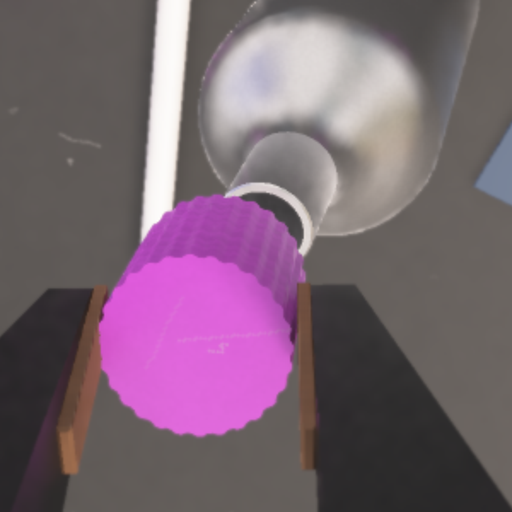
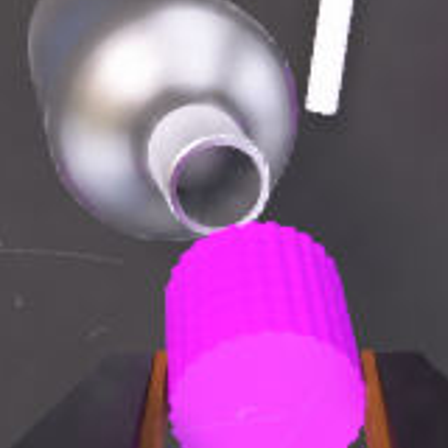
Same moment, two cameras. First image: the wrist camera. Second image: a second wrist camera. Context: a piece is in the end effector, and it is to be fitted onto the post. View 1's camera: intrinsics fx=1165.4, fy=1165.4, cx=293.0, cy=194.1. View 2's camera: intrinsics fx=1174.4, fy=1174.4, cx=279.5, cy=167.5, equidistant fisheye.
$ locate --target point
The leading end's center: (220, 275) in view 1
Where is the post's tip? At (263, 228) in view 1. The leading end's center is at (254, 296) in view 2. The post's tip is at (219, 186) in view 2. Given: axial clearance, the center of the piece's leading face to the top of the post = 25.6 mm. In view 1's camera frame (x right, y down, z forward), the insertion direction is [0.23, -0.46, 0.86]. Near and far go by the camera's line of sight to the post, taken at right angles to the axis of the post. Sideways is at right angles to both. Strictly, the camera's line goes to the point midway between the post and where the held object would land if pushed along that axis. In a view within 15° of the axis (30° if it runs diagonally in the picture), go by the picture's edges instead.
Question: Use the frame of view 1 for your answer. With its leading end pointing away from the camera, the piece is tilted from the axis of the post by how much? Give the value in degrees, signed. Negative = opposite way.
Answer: 14

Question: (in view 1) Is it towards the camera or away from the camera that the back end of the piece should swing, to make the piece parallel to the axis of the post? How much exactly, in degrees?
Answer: 14° away

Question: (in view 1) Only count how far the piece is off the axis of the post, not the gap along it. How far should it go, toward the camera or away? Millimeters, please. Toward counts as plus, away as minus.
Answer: -6.6 mm

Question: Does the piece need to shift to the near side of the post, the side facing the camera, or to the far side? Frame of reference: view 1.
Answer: far
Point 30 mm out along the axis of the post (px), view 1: (208, 335)
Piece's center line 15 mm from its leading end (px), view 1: (205, 318)
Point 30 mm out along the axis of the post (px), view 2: (267, 258)
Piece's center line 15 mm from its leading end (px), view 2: (262, 366)
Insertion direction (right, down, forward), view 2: [-0.25, -0.29, 0.92]
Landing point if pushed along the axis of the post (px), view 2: (214, 231)
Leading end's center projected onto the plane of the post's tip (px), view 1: (267, 189)

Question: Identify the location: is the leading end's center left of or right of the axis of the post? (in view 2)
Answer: Left

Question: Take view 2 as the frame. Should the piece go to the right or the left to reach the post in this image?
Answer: The right
